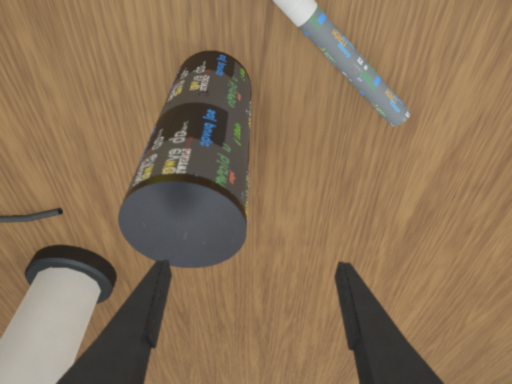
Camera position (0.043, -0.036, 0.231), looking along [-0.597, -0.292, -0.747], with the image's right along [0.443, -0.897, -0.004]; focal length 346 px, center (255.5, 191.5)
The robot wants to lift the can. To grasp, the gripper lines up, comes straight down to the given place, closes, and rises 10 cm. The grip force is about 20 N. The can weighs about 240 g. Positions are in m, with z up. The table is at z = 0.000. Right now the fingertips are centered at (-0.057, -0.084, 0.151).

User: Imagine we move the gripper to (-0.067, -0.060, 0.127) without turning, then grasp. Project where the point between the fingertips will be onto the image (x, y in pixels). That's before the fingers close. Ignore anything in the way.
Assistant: (194, 219)

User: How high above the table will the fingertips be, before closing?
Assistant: 0.127 m

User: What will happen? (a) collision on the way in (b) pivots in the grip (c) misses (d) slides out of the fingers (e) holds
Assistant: e
